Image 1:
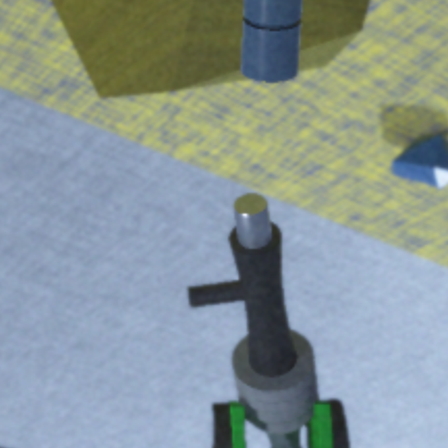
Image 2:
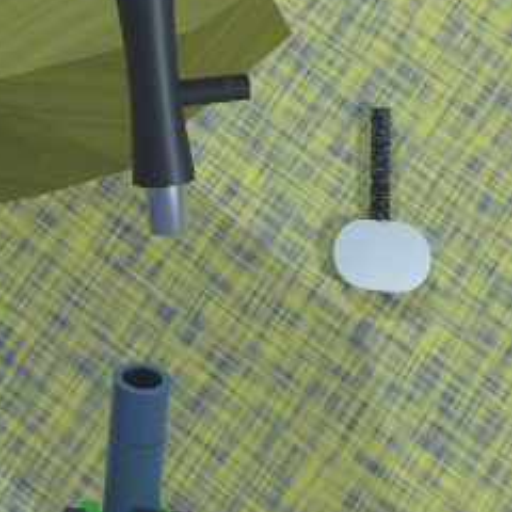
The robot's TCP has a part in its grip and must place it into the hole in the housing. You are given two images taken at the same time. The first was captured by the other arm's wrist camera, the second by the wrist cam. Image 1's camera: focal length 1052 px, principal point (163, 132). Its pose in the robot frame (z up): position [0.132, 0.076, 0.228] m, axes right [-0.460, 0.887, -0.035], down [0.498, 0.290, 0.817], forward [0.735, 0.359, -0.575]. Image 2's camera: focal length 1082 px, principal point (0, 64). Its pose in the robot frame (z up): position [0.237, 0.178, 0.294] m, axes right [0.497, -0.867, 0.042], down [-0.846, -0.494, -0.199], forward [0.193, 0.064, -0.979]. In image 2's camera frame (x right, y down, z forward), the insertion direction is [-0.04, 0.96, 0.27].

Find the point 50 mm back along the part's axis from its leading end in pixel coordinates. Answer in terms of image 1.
(278, 397)

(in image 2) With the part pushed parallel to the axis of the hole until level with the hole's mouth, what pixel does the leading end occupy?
(155, 378)

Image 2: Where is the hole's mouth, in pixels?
(142, 378)

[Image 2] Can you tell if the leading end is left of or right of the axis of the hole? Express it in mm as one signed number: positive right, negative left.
+2.0

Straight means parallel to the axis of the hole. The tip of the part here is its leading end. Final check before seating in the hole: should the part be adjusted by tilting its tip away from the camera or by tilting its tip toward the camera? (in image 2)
It should be adjusted by tilting its tip 8° away from the camera.

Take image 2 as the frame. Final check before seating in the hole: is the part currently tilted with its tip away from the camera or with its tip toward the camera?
It is tilted with its tip 8° toward the camera.

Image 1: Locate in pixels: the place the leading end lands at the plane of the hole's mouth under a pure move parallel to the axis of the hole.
(256, 70)

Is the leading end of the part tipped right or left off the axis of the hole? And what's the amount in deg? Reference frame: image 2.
Right, 11°

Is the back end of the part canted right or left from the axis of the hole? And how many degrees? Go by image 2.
Left, 11°

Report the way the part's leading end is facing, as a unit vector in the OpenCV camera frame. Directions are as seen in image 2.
[0.12, 0.99, 0.11]

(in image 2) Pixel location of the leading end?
(169, 230)

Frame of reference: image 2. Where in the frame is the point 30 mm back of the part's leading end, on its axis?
(147, 24)

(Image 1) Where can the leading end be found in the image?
(250, 203)

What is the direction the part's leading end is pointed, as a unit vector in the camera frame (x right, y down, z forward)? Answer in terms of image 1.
[-0.16, -0.79, -0.59]

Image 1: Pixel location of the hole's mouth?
(269, 70)

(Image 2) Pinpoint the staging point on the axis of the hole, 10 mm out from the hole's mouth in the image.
(147, 318)
